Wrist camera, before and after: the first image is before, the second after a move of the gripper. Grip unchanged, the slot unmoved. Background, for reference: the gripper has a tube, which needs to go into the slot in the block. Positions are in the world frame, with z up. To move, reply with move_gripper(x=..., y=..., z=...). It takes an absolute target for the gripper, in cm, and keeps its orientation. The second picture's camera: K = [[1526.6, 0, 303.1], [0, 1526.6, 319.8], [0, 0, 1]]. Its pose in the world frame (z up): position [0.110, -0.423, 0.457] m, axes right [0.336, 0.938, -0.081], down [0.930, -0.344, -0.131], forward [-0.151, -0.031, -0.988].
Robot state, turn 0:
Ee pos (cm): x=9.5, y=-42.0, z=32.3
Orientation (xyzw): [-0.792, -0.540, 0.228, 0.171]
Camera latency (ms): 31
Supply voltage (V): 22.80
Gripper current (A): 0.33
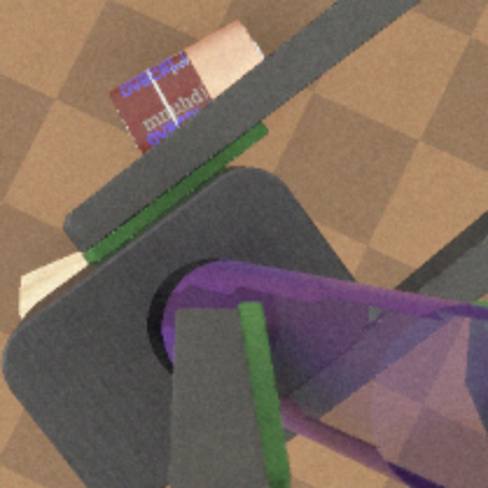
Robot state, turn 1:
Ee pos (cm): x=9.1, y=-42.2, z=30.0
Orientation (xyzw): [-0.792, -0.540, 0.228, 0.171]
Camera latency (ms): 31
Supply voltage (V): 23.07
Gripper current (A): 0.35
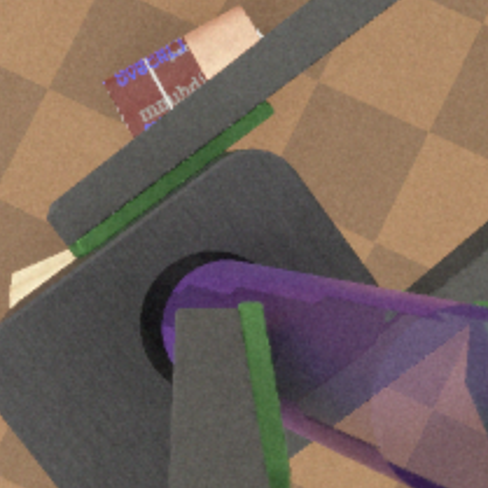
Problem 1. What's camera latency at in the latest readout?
31 ms

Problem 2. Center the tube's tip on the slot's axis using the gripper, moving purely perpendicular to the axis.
move_gripper(x=9.1, y=-42.3, z=30.0)
